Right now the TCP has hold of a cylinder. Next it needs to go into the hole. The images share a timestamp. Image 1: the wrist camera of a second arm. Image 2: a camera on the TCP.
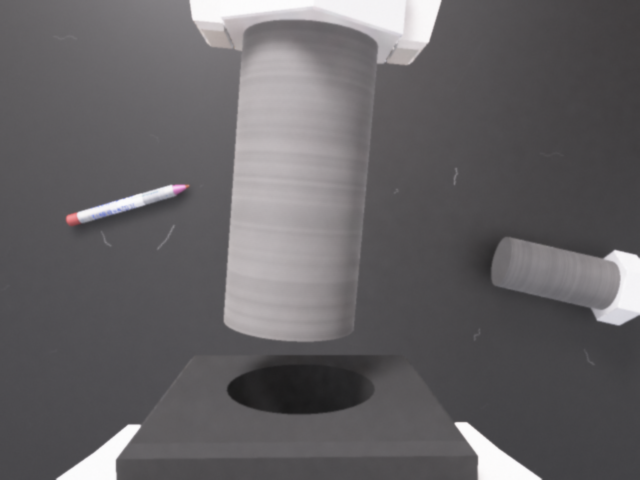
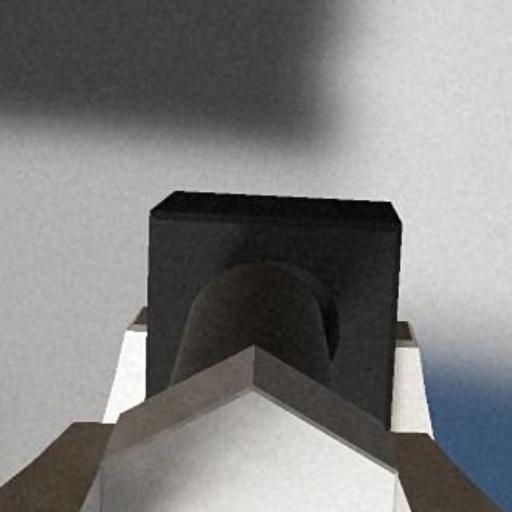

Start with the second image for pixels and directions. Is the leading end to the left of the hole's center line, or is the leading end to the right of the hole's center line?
Left
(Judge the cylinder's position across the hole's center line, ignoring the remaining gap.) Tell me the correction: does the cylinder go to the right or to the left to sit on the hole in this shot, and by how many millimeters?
To the right, 3.8 millimeters
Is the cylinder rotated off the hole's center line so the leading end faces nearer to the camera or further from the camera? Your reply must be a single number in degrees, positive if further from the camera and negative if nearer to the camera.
-1
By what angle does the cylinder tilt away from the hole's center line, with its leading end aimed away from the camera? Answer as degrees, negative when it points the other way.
-1
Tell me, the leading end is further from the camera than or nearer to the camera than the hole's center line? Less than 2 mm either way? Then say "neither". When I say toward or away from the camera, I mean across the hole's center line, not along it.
Nearer
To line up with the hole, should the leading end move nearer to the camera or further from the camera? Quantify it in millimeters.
3.9 mm further
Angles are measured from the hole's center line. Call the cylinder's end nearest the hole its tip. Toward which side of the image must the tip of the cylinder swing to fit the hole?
Right
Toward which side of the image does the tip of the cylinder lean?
Left
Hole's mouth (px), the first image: [301, 385]
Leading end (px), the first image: [289, 322]
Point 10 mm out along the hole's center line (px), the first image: [301, 344]
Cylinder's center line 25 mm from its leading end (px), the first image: [297, 221]
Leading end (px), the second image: [255, 328]
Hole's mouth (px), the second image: [271, 328]
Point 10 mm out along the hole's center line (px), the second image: [268, 342]
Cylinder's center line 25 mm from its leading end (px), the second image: [253, 372]
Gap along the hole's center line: 14.3 mm
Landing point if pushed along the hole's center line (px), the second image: [260, 310]
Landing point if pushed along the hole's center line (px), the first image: [288, 379]
